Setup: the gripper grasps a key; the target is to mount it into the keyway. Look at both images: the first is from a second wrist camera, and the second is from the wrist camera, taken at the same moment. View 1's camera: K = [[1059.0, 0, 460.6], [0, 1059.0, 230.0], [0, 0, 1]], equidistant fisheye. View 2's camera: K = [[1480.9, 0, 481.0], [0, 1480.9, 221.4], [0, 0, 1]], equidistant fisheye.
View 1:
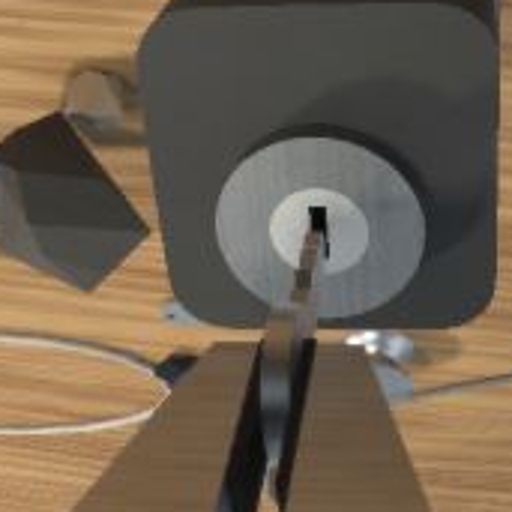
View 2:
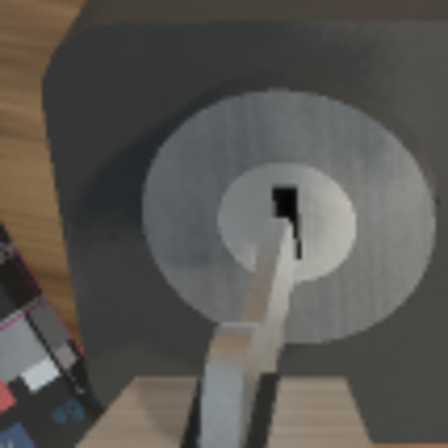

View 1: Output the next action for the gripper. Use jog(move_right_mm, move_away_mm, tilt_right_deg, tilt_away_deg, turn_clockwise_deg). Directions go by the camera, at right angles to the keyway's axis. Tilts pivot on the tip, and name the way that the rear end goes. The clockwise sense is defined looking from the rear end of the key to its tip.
jog(0.0, 0.0, 0, 0, 0)
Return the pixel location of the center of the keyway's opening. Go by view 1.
(319, 232)
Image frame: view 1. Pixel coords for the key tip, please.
(317, 243)
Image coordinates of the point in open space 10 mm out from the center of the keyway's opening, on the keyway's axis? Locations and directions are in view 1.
(311, 269)
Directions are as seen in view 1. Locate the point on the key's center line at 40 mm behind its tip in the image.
(280, 427)
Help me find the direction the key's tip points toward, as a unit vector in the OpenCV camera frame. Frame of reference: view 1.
[-0.01, -0.52, 0.86]
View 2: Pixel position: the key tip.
(283, 238)
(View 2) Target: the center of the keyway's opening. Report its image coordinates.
(287, 223)
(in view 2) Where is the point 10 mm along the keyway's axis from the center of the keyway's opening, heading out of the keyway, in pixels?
(275, 275)
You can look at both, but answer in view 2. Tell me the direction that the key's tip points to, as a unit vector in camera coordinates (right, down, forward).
[0.01, -0.51, 0.86]
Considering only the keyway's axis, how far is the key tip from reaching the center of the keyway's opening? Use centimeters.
0.31 cm
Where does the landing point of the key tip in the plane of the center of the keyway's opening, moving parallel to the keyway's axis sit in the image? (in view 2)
(287, 223)
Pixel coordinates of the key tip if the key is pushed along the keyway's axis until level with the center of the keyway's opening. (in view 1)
(319, 232)
